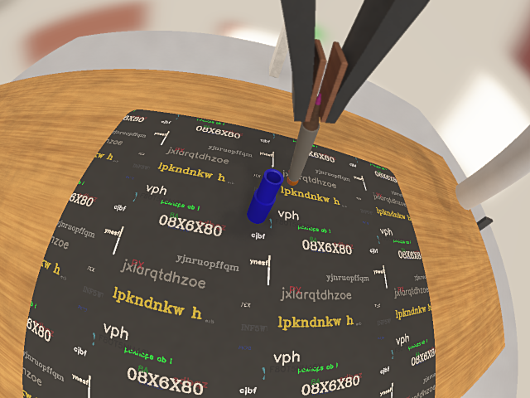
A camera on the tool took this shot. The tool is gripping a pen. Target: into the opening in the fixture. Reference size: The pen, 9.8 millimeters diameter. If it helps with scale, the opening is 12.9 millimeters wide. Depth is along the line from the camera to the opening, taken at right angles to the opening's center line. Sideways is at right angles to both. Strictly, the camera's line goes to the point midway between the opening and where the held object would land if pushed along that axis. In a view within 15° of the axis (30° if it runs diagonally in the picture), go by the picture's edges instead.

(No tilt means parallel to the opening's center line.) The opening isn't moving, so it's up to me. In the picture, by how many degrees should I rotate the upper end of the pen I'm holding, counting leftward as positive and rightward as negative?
-6°
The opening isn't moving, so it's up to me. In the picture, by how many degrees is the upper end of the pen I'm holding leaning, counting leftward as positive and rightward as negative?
6°
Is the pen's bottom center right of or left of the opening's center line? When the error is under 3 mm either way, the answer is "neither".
Right
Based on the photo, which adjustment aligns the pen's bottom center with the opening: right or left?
Left
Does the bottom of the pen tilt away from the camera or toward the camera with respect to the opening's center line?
Away
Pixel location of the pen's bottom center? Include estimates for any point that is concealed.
[292, 180]
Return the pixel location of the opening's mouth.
[273, 176]
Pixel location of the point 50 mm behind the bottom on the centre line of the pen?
[301, 152]
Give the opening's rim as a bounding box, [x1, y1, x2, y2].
[266, 170, 281, 182]
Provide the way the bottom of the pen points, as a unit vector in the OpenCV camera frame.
[0.00, 0.28, 0.96]
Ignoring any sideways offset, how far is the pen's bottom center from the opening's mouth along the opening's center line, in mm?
3 mm
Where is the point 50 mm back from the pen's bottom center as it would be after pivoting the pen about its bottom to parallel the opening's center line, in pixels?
[316, 136]
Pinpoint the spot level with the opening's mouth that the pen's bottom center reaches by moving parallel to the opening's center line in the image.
[291, 182]
